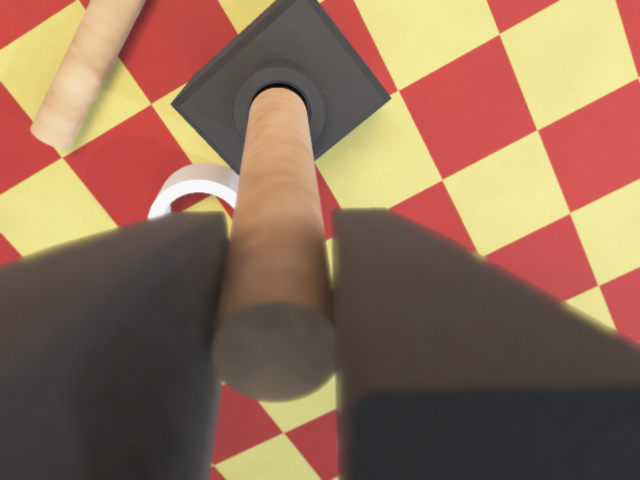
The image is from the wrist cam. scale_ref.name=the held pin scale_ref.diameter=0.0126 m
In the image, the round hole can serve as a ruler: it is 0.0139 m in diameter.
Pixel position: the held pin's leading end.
[278, 116]

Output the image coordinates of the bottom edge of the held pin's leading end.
[279, 143]

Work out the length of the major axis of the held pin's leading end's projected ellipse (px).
58 px

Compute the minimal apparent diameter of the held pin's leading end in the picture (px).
55 px

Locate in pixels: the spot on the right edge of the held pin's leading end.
[306, 115]

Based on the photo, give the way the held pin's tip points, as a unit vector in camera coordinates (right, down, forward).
[-0.07, -0.47, 0.88]

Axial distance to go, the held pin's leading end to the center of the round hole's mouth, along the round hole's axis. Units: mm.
Can't tell exactly when looking along the axis: roughly 0 to 14 mm. A look from the side would settle it.

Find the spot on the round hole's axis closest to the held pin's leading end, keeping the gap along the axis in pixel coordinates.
[278, 123]

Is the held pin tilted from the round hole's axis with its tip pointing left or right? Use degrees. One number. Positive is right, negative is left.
-1

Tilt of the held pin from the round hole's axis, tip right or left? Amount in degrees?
Left, 1°

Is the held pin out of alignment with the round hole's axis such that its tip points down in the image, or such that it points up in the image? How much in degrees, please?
Up, 3°

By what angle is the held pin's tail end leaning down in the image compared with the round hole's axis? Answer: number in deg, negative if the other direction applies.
+3

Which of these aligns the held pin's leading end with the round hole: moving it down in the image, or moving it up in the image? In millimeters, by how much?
Down, 1.5 mm

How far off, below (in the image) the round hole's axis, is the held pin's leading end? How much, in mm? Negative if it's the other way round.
-1.5
